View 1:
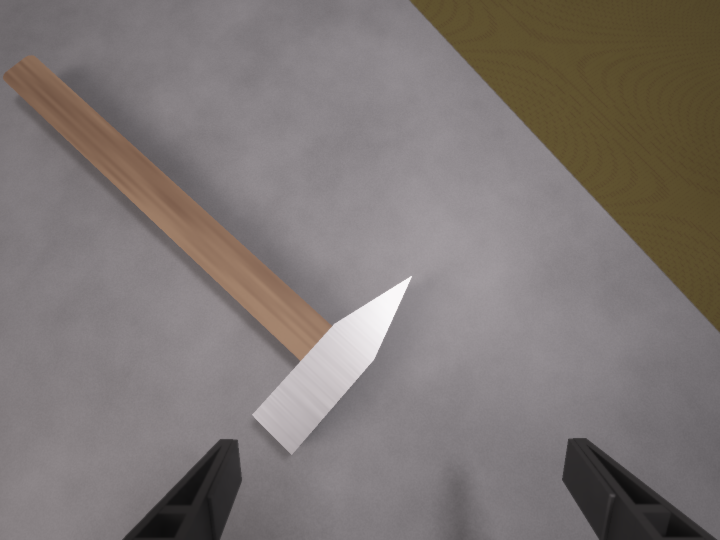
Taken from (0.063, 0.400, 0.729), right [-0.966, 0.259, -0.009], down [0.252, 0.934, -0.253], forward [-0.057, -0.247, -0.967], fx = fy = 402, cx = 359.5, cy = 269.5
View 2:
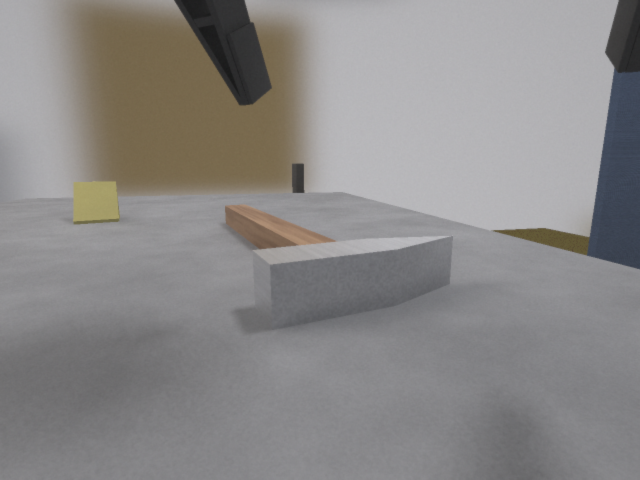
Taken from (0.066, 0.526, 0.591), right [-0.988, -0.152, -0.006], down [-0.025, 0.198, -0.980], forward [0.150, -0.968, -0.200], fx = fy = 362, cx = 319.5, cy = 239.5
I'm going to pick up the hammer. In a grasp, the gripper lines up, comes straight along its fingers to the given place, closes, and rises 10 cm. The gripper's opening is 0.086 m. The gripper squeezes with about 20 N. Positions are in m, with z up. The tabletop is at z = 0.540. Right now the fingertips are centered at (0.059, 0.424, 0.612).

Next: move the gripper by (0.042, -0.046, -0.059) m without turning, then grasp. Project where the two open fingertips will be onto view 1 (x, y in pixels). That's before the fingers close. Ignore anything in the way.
(165, 346) and (365, 345)

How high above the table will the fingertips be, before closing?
0.014 m

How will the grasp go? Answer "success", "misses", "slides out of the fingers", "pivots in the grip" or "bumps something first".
bumps something first
